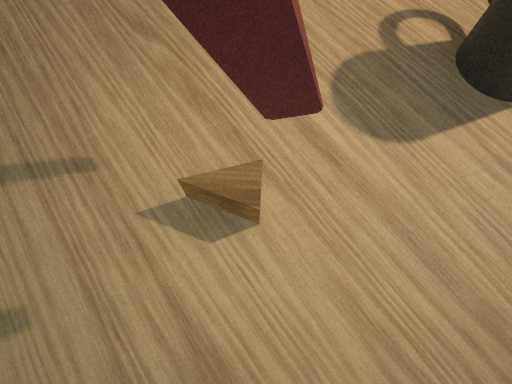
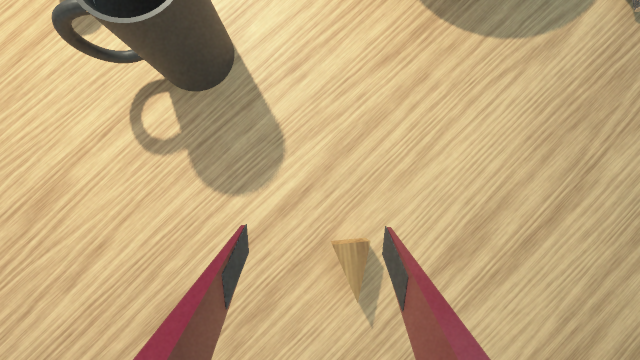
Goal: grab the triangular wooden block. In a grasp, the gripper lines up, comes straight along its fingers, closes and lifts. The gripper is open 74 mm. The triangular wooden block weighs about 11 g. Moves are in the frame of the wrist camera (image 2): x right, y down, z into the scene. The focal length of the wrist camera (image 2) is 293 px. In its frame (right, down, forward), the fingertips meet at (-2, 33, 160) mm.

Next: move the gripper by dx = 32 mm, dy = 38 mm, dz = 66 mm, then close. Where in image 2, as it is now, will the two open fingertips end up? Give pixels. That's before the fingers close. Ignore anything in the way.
(310, 270) and (405, 271)

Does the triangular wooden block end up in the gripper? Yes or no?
No
